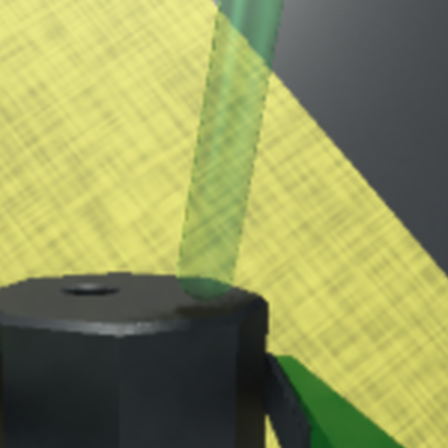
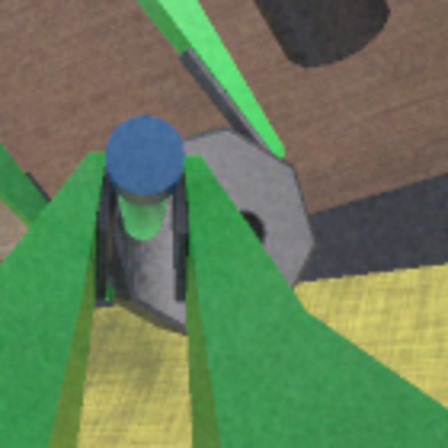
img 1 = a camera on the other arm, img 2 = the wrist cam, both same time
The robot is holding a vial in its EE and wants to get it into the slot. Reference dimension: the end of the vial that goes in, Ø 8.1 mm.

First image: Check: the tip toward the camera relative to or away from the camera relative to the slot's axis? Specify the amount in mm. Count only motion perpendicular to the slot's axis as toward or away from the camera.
Toward, 15.6 mm
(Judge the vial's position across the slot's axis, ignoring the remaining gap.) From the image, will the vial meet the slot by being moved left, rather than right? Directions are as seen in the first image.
Yes
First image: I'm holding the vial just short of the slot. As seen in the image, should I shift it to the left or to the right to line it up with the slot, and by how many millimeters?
To the left, 16.6 mm
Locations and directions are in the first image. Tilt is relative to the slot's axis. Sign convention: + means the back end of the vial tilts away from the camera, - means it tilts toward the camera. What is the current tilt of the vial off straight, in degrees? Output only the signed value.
-11
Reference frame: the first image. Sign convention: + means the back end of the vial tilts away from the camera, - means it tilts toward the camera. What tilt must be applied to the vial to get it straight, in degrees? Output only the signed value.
+11
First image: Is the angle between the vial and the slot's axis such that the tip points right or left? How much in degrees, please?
Left, 8 degrees
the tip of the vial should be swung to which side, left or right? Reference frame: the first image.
right
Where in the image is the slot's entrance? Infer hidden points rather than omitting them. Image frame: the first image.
x=90, y=289
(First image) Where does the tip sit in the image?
x=201, y=297
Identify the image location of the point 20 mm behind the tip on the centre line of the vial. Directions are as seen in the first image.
x=223, y=161
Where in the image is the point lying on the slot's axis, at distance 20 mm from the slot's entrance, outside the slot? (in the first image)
x=89, y=163
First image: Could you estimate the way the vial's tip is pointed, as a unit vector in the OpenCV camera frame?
[-0.13, 0.93, 0.34]
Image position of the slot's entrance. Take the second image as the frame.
x=244, y=233
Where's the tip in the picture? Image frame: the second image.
x=142, y=221
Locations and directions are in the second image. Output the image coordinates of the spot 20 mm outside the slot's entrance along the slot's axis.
x=276, y=232
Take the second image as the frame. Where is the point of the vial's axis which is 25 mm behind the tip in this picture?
x=143, y=209
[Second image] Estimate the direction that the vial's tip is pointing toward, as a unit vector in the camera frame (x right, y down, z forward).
[-0.02, 0.20, 0.98]
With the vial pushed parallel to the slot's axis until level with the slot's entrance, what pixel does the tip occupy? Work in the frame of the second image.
x=140, y=221
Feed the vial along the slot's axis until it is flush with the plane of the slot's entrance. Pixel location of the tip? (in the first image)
x=200, y=310
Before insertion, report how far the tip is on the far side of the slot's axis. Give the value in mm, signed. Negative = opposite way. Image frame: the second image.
-22.5
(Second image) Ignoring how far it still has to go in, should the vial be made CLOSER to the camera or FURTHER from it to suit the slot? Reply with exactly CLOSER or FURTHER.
FURTHER
